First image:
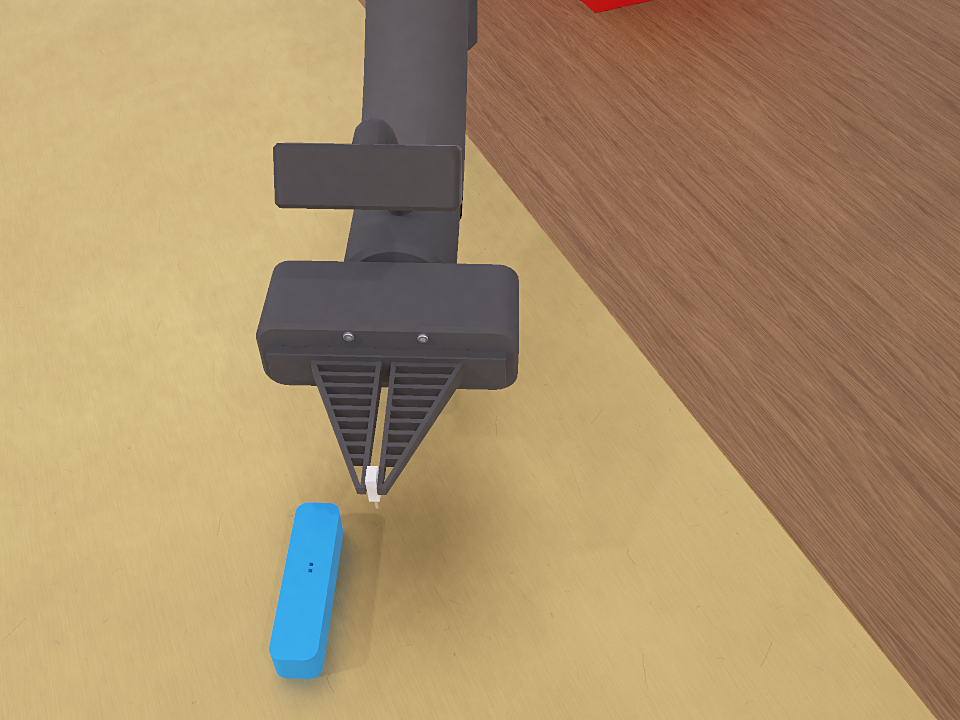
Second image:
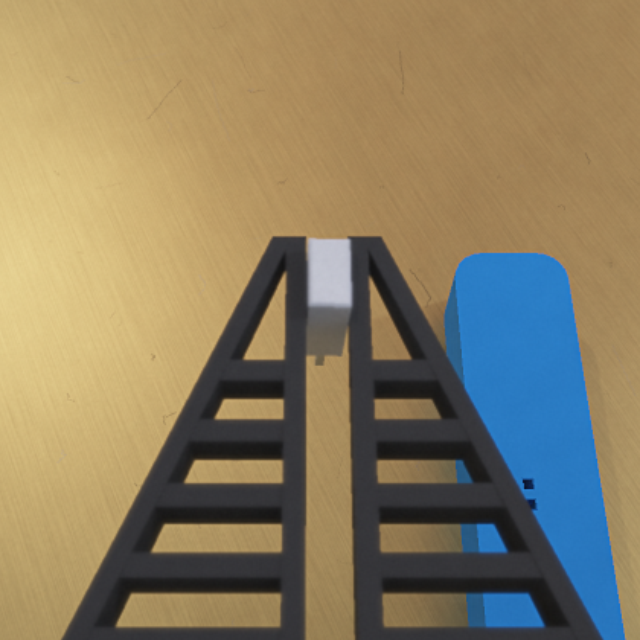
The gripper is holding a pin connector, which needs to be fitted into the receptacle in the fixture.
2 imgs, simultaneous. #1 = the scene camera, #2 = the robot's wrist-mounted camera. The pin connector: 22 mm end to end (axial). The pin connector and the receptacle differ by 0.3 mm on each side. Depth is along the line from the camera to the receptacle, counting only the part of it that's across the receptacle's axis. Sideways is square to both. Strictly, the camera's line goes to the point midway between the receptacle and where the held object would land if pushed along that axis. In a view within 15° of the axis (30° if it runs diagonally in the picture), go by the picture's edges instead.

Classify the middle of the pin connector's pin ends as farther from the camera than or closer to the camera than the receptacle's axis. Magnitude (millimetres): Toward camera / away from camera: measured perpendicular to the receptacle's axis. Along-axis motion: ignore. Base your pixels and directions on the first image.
Closer, 12.8 mm

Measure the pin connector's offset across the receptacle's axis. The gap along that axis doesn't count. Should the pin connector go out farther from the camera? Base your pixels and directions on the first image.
Yes

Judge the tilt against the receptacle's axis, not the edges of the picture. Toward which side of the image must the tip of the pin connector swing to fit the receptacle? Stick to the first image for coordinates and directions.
Left

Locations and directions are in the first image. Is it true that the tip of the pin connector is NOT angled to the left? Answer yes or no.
yes

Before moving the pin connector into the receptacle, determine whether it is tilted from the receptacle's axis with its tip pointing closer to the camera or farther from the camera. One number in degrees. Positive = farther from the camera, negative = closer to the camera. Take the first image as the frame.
-2

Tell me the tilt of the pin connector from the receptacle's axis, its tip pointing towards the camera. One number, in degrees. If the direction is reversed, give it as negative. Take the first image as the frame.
2

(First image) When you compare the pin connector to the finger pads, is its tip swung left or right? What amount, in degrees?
Right, 2°
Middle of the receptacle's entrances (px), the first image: (310, 567)
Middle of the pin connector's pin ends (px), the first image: (377, 504)
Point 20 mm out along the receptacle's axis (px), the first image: (305, 544)
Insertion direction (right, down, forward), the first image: [0.00, 0.68, 0.73]
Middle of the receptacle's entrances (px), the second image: (529, 494)
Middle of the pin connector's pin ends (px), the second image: (319, 348)
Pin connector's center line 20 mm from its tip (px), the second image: (328, 278)
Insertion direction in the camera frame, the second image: [0.00, 0.54, 0.84]
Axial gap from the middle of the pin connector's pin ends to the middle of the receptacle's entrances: 57.9 mm
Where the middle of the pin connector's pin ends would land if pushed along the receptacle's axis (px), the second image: (315, 479)
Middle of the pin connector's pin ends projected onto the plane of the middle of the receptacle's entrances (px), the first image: (387, 573)

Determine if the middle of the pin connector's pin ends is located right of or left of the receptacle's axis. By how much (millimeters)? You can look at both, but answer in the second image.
Left, 35.0 mm

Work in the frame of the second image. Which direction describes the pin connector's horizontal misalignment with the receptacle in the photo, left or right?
Left
